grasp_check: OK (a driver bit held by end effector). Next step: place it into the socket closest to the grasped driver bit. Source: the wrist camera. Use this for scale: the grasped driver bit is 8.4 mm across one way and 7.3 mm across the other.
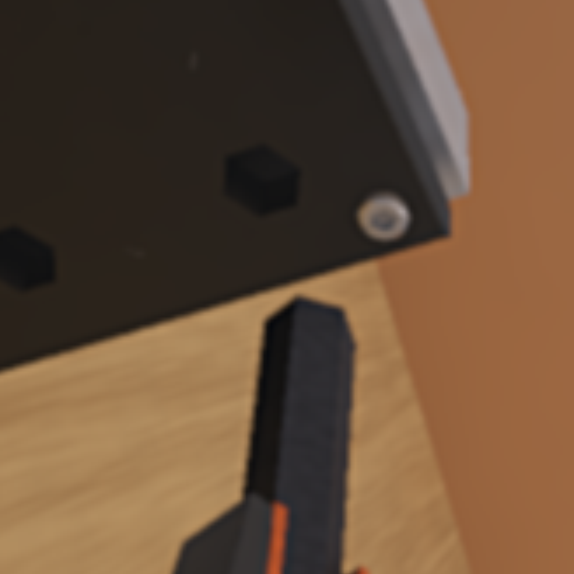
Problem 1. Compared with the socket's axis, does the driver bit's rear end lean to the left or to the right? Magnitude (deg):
0 deg

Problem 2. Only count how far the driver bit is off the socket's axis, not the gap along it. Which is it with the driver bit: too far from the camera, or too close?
Too close to the camera, 4.1 mm.

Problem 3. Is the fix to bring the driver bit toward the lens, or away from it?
Away from the lens, 4.1 mm.

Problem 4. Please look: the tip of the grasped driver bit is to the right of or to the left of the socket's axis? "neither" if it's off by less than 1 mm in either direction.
right

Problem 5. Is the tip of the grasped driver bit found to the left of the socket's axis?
no
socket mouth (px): (261, 181)
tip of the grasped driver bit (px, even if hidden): (310, 328)

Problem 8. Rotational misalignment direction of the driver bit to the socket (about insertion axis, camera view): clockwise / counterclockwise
counterclockwise

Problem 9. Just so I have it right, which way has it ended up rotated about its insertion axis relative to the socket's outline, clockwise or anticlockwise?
Anticlockwise

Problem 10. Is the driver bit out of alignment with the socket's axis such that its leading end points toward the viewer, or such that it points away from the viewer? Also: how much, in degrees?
0 deg
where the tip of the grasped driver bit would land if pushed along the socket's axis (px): (326, 158)
